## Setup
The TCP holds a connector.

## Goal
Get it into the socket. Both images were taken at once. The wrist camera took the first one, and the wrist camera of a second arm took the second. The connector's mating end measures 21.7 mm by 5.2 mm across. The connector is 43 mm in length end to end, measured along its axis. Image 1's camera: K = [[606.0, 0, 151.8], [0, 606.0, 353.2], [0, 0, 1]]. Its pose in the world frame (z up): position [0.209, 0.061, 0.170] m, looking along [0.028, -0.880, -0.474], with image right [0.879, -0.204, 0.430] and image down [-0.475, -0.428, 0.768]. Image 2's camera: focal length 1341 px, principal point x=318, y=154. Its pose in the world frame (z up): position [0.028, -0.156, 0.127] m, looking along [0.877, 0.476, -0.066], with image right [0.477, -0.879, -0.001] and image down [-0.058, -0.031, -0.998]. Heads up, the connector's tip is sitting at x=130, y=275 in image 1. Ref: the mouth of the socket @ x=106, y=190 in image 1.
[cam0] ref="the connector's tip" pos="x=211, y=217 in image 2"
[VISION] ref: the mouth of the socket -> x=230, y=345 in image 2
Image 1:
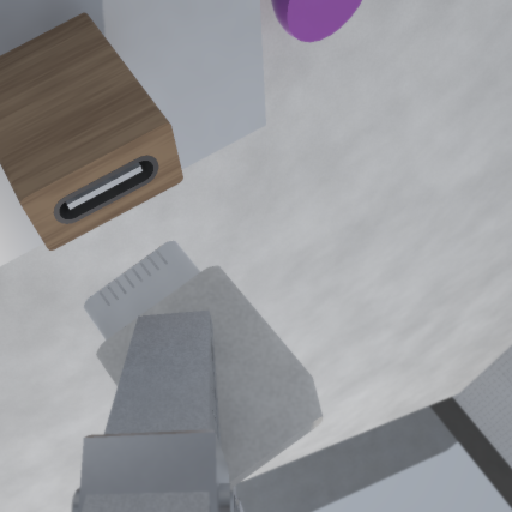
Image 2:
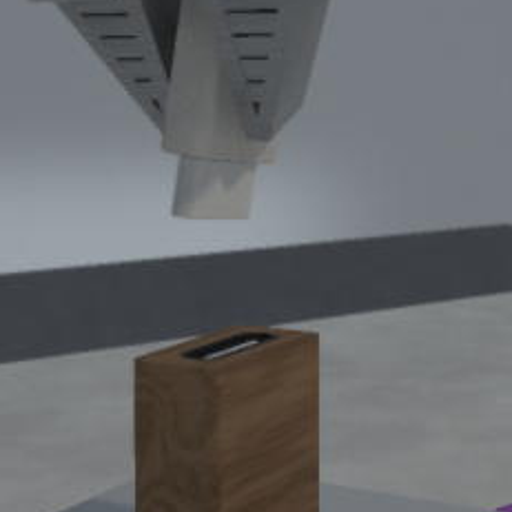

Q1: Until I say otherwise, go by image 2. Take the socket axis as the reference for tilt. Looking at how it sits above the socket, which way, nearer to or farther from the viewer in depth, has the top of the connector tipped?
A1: Away from the viewer

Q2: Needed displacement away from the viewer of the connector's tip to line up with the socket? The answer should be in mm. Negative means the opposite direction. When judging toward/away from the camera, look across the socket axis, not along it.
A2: 3.6

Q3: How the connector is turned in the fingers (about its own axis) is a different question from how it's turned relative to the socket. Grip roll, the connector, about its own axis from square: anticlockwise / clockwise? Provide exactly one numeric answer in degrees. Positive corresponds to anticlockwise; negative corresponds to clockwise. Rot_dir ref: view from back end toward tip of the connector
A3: 4

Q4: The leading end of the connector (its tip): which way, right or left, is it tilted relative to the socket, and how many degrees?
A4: Left, 8°

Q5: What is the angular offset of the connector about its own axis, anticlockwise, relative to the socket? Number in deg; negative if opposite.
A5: 4

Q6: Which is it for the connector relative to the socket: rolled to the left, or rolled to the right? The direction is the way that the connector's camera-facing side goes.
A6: Right
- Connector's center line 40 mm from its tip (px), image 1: x=258, y=445
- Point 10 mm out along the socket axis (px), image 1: x=126, y=222
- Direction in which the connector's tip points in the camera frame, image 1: [-0.54, -0.75, 0.37]
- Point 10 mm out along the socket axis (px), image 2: x=230, y=287
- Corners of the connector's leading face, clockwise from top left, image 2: x=165, y=215, x=227, y=215, x=253, y=219, x=193, y=220
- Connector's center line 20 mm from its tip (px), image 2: x=228, y=99
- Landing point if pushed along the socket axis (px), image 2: x=212, y=350
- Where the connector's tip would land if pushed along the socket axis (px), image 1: x=85, y=198

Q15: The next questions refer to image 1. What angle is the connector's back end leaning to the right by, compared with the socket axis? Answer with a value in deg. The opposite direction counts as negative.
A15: 6

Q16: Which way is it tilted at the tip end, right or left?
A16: left

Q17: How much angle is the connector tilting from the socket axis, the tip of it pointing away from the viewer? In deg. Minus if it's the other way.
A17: -7

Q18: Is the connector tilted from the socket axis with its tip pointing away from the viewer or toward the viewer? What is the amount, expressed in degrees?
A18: Toward, 7°

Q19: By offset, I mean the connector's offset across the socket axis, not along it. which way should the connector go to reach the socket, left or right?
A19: right
